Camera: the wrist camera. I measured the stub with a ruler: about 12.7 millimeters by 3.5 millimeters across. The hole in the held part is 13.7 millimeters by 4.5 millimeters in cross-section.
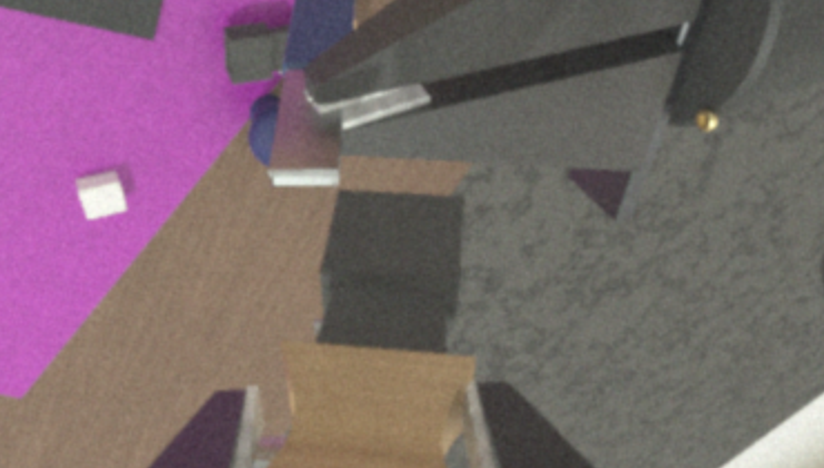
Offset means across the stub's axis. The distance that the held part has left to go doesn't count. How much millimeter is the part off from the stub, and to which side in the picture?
18.0 mm to the right
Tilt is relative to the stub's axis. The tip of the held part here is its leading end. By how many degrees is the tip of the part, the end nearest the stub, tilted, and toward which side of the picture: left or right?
5° to the right
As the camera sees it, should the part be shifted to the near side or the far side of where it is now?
the near side
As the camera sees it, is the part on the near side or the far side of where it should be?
the far side
